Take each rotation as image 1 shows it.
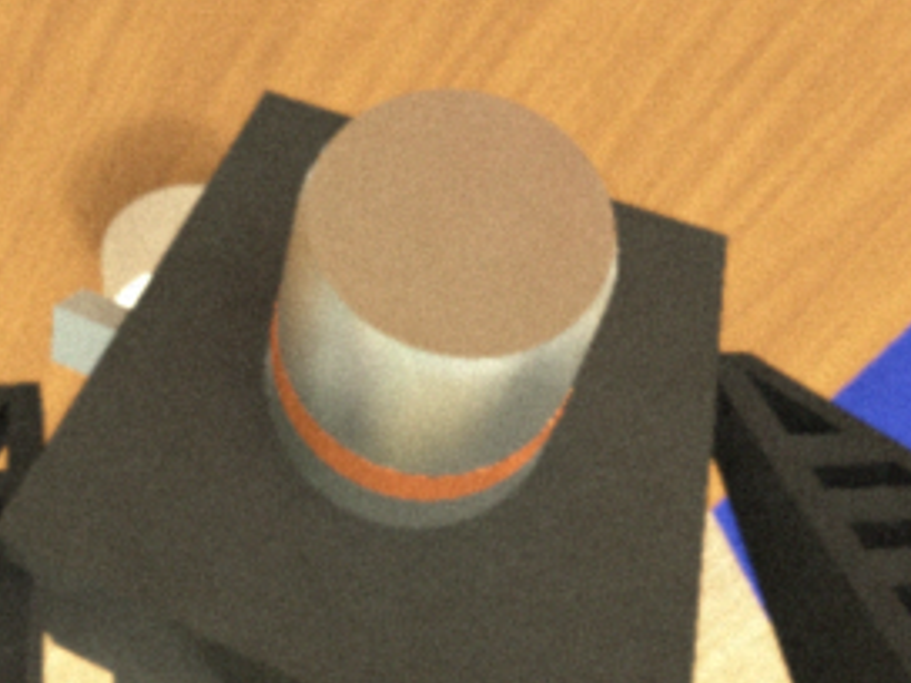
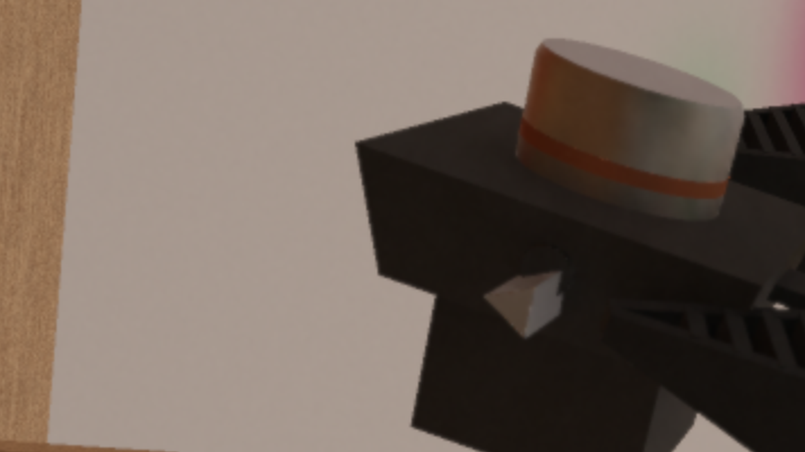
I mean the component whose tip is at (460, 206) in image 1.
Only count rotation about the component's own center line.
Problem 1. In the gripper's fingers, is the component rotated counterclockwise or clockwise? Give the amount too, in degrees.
clockwise, 26°

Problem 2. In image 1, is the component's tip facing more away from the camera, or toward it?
toward

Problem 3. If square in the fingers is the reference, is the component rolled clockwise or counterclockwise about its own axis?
clockwise
